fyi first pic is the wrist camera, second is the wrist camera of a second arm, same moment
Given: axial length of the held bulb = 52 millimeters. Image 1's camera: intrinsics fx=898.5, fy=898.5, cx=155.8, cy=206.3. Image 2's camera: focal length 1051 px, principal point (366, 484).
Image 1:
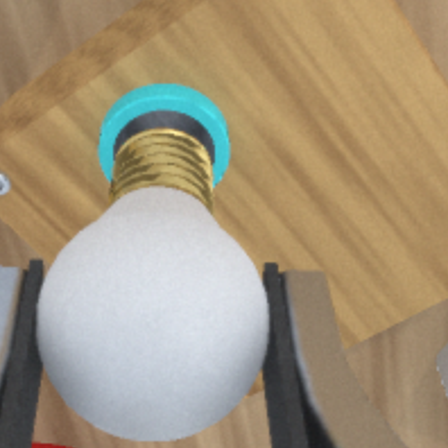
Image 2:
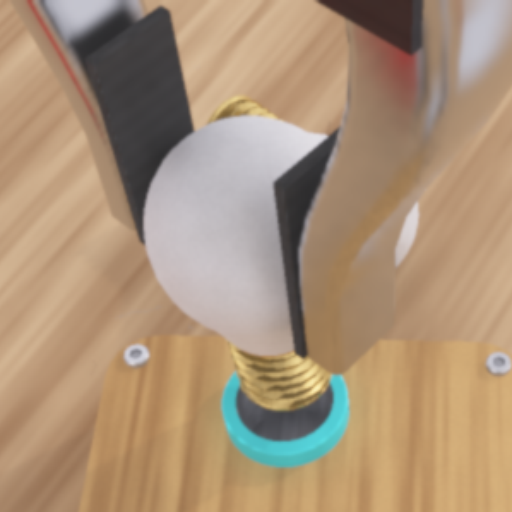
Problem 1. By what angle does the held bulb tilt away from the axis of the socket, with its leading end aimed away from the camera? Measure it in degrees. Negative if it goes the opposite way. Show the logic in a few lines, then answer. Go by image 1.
If it were straight, the held bulb would be seen about 33° from end-on
It's seen about 35° from end-on
Its rear end leans 35 - 33 = 2° farther from the camera, so its leading end points closer to the camera
Answer: -2
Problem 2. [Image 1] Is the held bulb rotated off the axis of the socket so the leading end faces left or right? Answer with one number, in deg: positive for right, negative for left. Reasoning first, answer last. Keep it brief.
Leading end at (163, 168)
50 mm back along its center line: (147, 401)
If it were straight, that would be at (160, 394)
The difference has a component of 12.8 px left
At about 8.21 px/mm, that's 12.8 / 8.21 = 1.6 mm
Its rear end leans asin(1.6 / 50) = 2° that way, so its leading end points right
Answer: 2
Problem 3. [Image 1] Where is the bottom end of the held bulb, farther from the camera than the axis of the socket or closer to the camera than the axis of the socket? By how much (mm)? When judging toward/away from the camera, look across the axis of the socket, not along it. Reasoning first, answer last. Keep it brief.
Image 1: leading end at (163, 168), socket at (164, 154)
Image 2: leading end at (286, 372), socket at (284, 399)
Let g be the gap along the axis, d the offset away from image 1's camera, and s the offset to the right in image 1
s ≈ -0.1 mm
In image 1 it looks 2.2 mm out along the axis: 0.54 g + 0.84 d = 2.2
In image 2 it looks 4.5 mm out along the axis: 0.55 g - 0.53 d - 0.65 s = 4.5
Solving: g = 6.5 mm, d = -1.6 mm
Answer: 1.6 mm closer
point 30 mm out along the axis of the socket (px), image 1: (162, 264)
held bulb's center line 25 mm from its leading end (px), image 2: (265, 280)
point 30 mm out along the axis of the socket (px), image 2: (266, 293)
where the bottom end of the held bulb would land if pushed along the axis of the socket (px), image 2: (289, 393)
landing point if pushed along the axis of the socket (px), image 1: (163, 147)
